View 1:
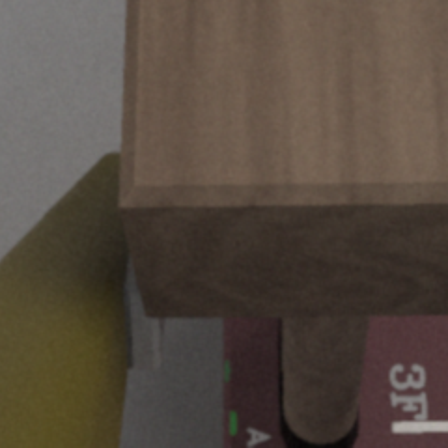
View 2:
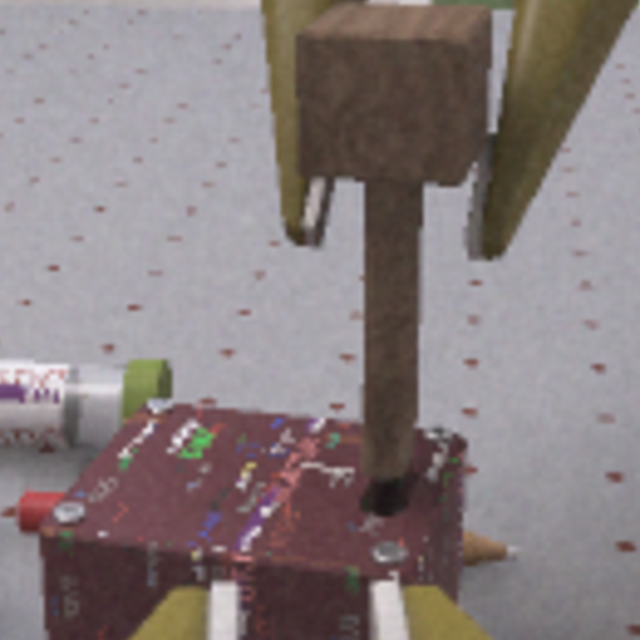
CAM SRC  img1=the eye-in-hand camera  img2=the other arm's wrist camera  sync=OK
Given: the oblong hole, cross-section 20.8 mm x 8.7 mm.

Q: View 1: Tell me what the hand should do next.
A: It's lined up and straight, so guide it straight in.

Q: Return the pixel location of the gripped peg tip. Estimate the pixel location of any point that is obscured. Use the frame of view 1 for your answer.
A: [319, 348]

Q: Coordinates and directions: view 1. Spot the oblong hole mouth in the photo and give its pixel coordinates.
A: [317, 366]

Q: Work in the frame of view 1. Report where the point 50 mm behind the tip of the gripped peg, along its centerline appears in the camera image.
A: [328, 171]

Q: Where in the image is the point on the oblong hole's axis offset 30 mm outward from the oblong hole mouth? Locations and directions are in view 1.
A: [321, 279]

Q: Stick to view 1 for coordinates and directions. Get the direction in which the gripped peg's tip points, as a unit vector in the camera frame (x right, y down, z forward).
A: [0.02, 0.51, 0.86]

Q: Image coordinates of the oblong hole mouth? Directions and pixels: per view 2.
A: [389, 490]

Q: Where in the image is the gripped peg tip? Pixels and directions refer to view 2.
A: [389, 456]

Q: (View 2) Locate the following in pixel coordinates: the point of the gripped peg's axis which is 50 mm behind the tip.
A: [394, 193]

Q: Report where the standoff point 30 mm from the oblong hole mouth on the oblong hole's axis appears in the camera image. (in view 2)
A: [392, 339]

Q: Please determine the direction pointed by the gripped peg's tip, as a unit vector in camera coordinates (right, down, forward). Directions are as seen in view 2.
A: [0.02, 0.93, 0.37]

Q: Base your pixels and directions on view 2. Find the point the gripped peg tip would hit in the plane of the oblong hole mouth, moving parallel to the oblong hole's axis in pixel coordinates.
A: [389, 490]

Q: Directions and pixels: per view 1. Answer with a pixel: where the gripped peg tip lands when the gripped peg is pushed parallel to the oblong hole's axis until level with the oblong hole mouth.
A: [318, 366]
